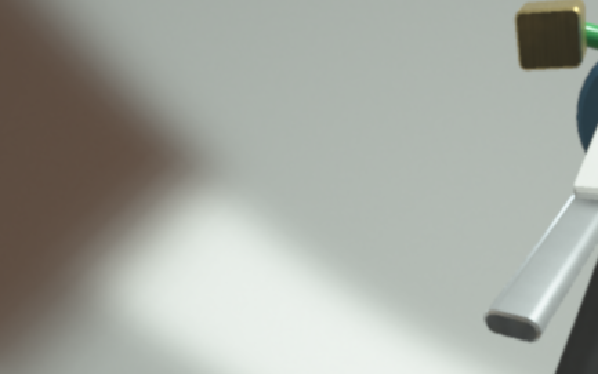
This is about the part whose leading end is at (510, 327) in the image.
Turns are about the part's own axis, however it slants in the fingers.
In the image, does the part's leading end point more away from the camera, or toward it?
Toward
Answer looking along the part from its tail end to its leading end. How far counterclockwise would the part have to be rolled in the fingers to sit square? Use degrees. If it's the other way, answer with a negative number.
-6
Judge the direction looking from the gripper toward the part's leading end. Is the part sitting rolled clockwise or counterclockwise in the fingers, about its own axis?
Counterclockwise
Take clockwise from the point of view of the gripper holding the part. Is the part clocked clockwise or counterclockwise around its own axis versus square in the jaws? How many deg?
Counterclockwise, 6°
